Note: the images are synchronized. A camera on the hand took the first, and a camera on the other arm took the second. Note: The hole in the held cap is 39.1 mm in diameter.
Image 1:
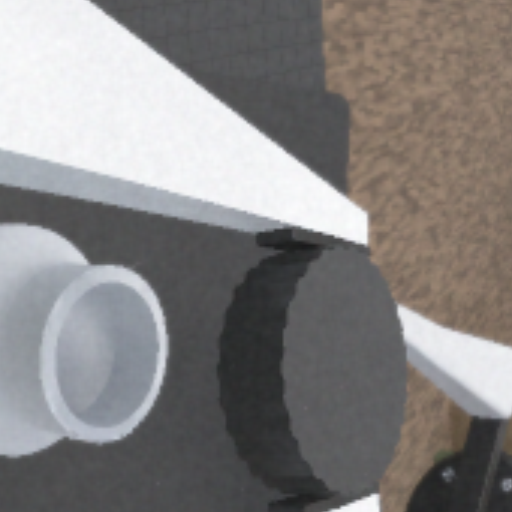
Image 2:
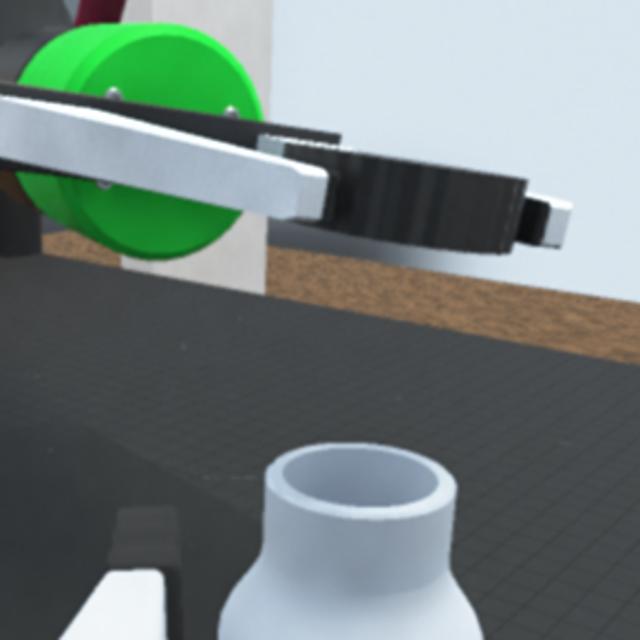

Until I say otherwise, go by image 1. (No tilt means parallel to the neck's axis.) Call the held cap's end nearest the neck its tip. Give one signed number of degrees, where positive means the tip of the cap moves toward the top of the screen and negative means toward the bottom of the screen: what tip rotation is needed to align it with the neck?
9

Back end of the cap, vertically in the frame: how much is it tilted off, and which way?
9°, up

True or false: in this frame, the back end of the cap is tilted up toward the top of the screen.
True

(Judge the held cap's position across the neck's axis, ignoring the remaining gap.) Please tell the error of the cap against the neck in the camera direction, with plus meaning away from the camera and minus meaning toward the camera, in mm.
+2.0 mm

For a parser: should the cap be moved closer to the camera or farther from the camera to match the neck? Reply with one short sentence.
It should be moved closer to the camera.

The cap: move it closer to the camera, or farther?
Closer

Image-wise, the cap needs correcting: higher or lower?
Lower

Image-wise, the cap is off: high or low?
High
